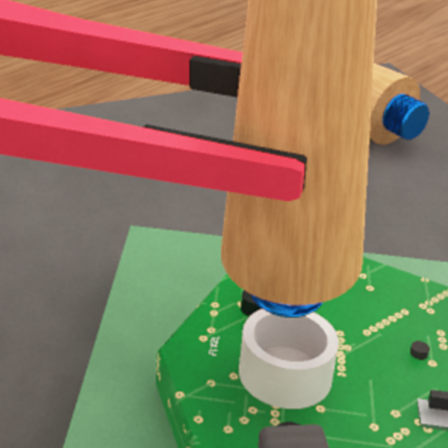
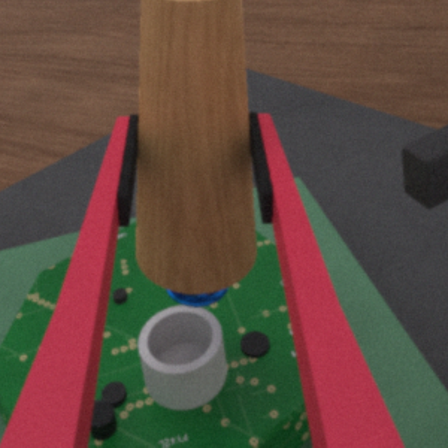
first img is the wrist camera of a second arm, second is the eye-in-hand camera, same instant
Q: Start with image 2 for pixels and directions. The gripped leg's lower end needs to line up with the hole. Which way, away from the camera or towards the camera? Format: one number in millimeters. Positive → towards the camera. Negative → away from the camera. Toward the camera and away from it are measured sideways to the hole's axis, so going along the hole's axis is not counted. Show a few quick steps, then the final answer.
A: Image 2: tip at (196,284), hole at (179,337)
Image 1: tip at (287,292), hole at (290,336)
Let g be the gap along the axis, d the offset away from image 2's camera, and s the offset to the right in image 2
s ≈ 6.2 mm
In image 2 it looks 10.5 mm out along the axis: 0.71 g + 0.71 d - 0.02 s = 10.5
In image 1 it looks -1.8 mm across the axis (right is positive): 1.0 d - 0.02 s = -1.8
Solving: g = 16.6 mm, d = -1.7 mm
=> -1.7
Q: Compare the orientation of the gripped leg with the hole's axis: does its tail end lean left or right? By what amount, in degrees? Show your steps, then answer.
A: Tip at (196,284)
50 mm back along its center line: (193,100)
If it were straight, that would be at (168,99)
The difference has a component of 24.2 px right
At about 4.6 px/mm, that's 24.2 / 4.6 = 5.3 mm
Its tail end leans asin(5.3 / 50) = 6° that way, so its tip points left
=> 6 degrees right
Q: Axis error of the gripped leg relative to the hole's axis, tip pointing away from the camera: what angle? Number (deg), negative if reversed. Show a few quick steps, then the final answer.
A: If it were straight, the gripped leg would be seen about 48° from end-on
It's seen about 47° from end-on
Its tail end leans 48 - 47 = 1° towards the camera, so its tip points away from the camera
=> 1
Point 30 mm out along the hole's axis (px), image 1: (305,225)
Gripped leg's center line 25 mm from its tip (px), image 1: (295,199)
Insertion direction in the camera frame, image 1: [-0.03, 0.87, 0.49]
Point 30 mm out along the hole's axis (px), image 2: (163,239)
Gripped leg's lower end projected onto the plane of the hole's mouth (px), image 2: (205,337)
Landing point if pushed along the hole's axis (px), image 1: (279,352)
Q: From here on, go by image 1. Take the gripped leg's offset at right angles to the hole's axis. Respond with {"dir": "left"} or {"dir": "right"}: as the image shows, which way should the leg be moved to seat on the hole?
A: {"dir": "right"}
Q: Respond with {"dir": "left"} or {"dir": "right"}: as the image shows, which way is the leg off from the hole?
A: {"dir": "left"}
